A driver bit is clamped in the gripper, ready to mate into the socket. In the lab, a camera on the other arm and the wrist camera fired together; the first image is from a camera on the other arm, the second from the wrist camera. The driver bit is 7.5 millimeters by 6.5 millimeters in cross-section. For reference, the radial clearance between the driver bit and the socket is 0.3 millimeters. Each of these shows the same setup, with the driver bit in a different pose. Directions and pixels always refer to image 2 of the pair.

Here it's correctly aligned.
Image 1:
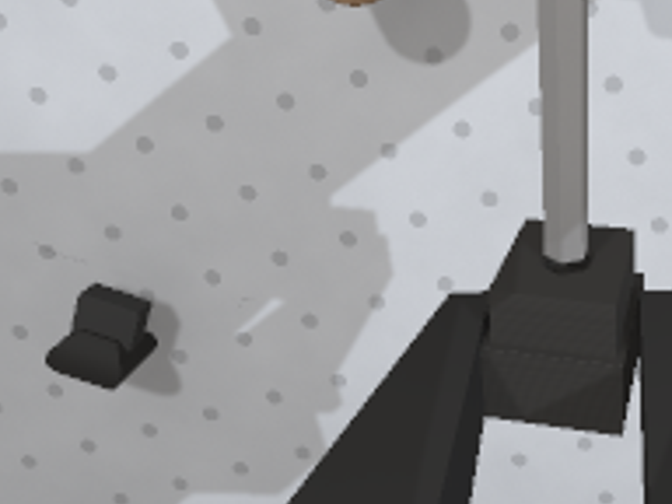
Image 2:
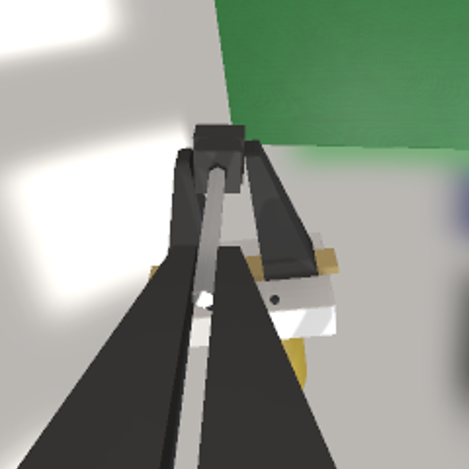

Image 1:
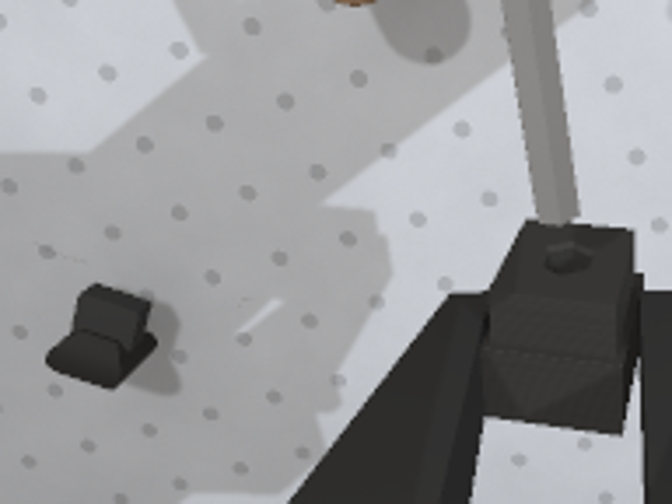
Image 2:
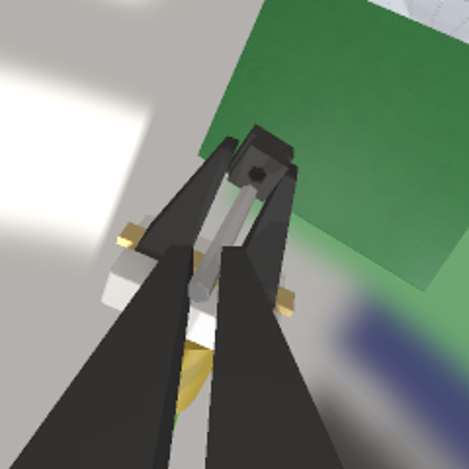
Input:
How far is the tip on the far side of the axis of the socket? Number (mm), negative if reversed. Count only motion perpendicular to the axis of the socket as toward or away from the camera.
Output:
3.8

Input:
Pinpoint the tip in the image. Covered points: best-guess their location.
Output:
(249, 191)

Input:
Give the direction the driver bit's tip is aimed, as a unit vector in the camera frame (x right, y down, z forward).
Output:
[0.22, -0.30, 0.93]

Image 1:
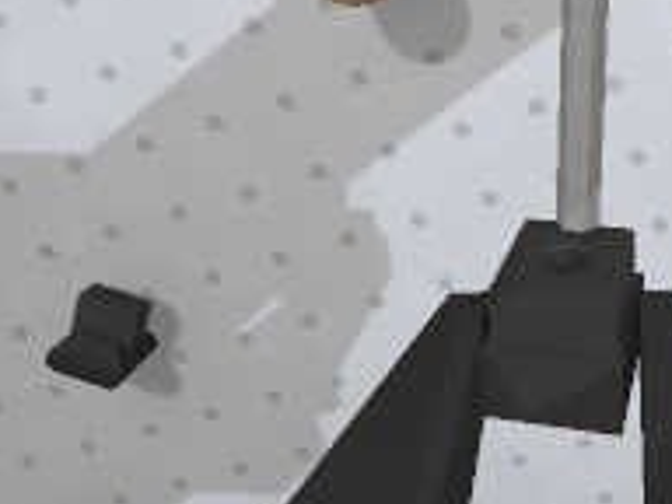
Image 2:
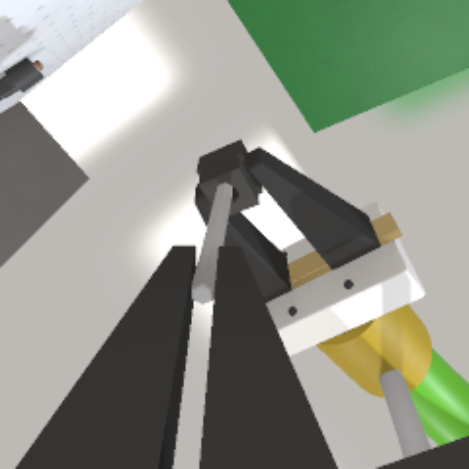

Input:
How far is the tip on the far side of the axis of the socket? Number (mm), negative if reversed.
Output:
-4.8

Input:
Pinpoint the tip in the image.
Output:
(225, 189)

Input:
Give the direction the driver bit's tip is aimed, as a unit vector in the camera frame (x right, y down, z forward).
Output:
[0.05, -0.31, 0.95]

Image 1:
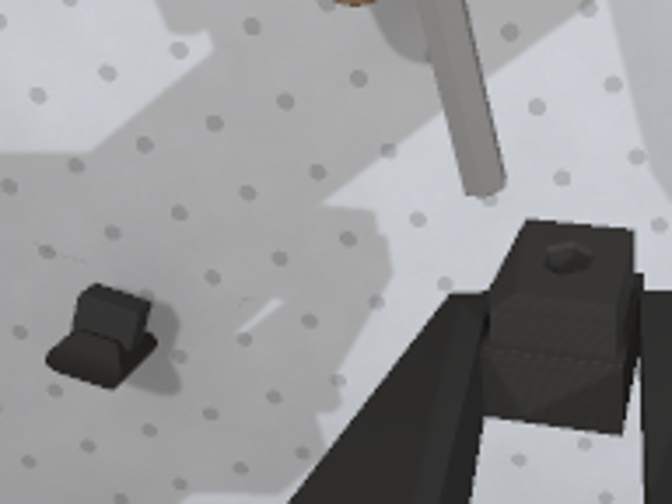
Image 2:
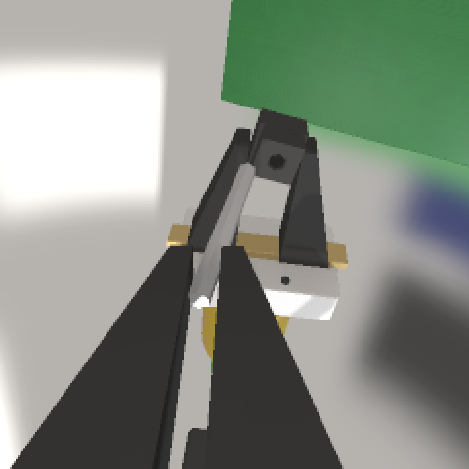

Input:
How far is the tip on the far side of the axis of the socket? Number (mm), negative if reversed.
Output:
-3.8

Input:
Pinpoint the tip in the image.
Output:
(248, 169)

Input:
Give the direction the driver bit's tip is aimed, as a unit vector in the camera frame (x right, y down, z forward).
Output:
[0.21, -0.48, 0.85]

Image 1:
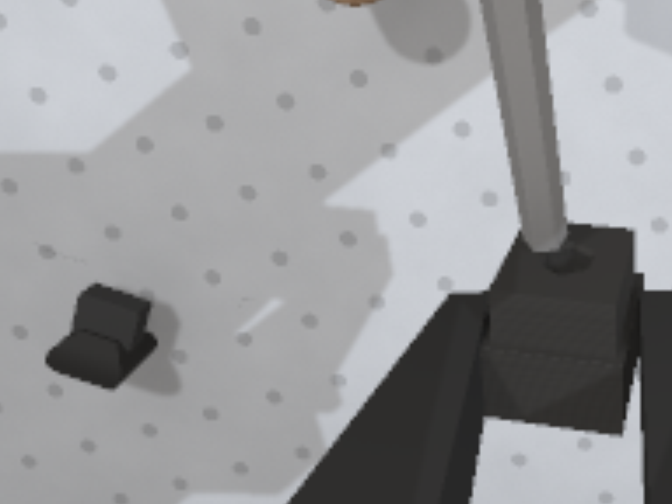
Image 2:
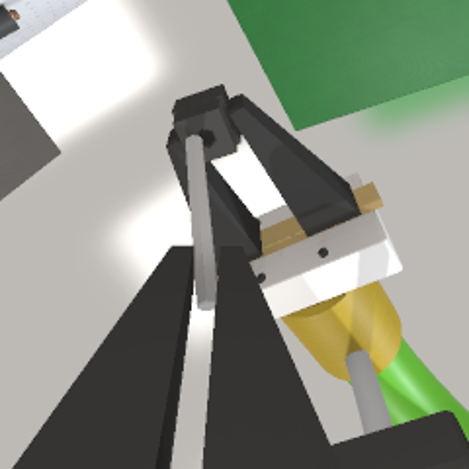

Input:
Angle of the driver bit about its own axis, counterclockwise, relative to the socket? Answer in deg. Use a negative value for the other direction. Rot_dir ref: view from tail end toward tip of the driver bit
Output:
-15

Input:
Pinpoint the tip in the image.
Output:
(193, 140)

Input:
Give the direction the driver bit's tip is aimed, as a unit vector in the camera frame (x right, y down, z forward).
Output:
[-0.15, -0.71, 0.69]
